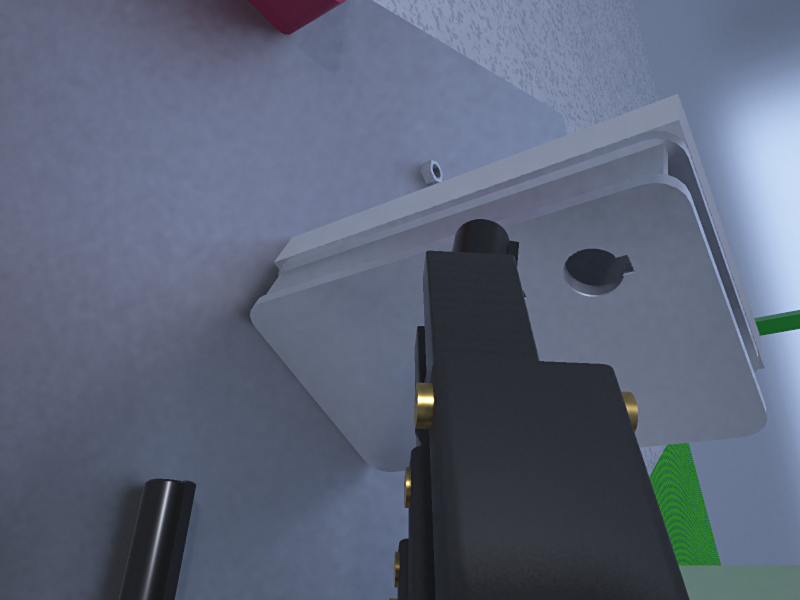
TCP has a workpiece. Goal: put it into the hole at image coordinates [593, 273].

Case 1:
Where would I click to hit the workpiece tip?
(482, 240)
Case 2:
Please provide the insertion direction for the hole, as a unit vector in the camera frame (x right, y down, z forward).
[0.29, -0.63, 0.72]
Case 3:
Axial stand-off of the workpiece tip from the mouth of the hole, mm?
10 mm
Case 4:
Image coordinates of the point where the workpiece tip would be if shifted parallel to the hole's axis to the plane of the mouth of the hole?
(491, 212)
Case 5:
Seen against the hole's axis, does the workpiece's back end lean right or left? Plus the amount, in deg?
right, 7 degrees
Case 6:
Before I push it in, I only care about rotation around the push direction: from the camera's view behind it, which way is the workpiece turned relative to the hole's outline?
Clockwise
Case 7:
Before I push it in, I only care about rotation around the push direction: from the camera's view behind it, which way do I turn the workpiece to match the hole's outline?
Counterclockwise
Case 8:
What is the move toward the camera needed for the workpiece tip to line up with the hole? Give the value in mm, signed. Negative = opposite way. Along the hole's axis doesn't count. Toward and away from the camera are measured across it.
-10
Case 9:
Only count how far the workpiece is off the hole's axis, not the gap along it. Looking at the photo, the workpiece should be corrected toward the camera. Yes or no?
No
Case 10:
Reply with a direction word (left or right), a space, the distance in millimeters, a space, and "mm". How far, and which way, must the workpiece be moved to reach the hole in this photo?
right 23 mm
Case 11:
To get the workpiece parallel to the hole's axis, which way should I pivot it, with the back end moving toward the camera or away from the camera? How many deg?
0 degrees
